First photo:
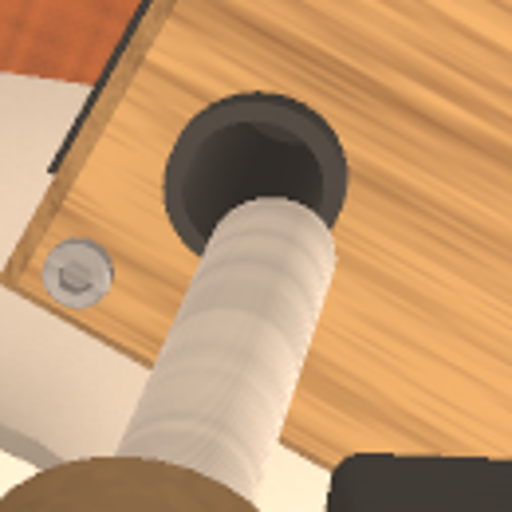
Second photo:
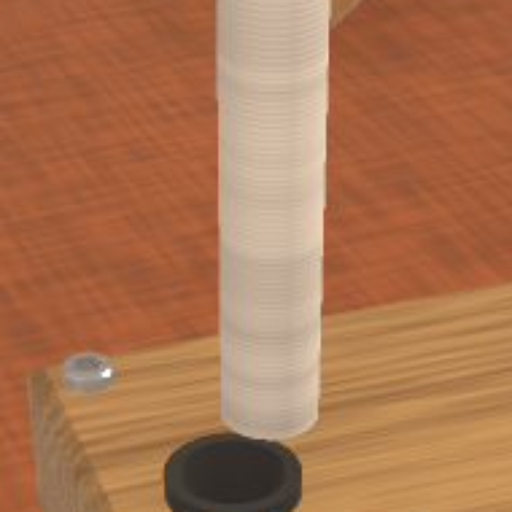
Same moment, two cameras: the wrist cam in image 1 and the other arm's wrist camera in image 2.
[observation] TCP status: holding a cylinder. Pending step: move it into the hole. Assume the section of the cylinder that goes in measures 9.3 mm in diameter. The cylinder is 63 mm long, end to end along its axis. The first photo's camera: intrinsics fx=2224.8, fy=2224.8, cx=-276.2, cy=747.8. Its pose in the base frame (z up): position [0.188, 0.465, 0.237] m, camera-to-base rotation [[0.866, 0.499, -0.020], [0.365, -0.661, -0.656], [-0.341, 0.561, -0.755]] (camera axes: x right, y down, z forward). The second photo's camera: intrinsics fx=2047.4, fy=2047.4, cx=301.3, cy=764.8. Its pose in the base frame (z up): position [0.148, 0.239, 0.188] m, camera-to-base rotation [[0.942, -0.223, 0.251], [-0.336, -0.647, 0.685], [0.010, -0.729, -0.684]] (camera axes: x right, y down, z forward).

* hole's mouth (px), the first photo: (251, 189)
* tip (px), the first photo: (271, 257)
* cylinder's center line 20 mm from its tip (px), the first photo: (224, 378)
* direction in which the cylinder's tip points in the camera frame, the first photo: [0.34, -0.57, 0.75]
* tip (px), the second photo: (269, 411)
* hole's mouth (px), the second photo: (232, 471)
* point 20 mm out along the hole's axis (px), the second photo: (229, 290)
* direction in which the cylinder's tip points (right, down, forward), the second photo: [-0.02, 0.72, 0.69]
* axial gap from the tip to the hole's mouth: 6.8 mm
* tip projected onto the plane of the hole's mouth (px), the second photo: (269, 470)
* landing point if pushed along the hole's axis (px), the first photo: (285, 222)

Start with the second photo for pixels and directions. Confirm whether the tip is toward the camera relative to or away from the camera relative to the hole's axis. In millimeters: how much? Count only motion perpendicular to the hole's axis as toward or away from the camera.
0.2 mm away

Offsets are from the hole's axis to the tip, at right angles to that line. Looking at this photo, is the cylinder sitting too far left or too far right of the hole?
It's sitting too far right.

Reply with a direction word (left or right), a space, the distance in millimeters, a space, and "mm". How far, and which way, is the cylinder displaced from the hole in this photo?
right 3.6 mm

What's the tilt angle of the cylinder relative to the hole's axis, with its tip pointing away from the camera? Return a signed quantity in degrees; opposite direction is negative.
1

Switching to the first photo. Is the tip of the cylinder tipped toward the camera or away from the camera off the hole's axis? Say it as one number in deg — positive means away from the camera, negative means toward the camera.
-1

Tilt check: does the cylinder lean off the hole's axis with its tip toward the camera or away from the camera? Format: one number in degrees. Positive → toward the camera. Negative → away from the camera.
1

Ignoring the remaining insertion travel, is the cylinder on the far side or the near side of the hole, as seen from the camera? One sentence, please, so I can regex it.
It is on the far side.

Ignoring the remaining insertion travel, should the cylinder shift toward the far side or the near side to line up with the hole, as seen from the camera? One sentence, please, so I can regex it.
It should shift toward the near side.
